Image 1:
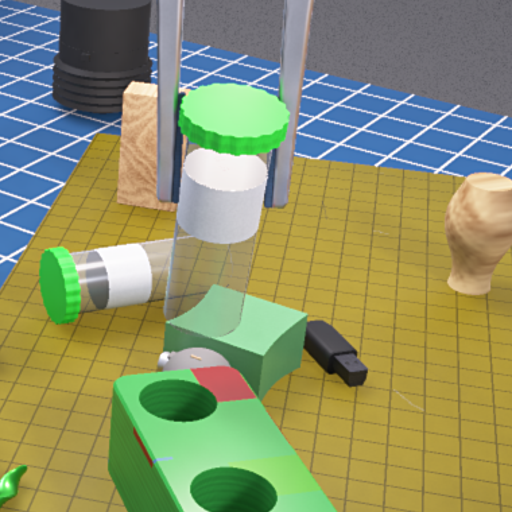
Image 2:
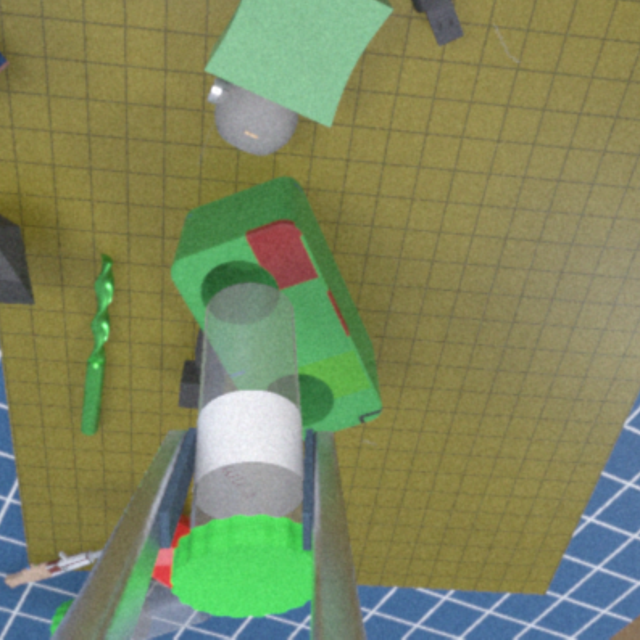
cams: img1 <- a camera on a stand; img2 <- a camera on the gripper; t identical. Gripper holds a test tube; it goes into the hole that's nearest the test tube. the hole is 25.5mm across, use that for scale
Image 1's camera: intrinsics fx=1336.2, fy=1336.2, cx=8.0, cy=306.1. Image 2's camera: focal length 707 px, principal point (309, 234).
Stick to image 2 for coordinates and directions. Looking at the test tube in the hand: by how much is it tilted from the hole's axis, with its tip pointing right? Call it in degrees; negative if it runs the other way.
-4
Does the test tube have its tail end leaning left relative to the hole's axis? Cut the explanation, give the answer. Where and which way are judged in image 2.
no
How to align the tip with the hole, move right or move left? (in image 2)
left
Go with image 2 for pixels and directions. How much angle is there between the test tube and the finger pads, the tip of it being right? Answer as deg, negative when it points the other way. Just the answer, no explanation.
-4
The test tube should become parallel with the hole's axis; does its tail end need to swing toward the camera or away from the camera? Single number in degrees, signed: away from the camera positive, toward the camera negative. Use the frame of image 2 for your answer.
-8
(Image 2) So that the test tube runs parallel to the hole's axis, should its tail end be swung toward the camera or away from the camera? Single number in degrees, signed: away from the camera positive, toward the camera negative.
-8
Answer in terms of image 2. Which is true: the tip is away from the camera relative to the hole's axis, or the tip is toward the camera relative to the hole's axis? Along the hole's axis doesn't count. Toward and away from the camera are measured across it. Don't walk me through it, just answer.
toward
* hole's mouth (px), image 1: (178, 400)
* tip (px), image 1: (201, 315)
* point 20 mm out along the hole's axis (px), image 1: (183, 347)
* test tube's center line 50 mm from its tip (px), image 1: (222, 185)
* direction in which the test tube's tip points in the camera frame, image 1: [-0.04, 0.79, 0.62]
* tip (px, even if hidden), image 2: (249, 312)
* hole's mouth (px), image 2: (239, 293)
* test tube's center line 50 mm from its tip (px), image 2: (249, 469)
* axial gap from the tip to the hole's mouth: 25.8 mm
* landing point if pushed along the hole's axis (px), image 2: (254, 264)
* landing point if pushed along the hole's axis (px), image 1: (195, 383)
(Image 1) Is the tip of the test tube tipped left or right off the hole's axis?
left
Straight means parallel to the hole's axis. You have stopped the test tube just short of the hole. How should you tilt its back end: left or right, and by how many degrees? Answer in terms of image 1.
Left, 3°
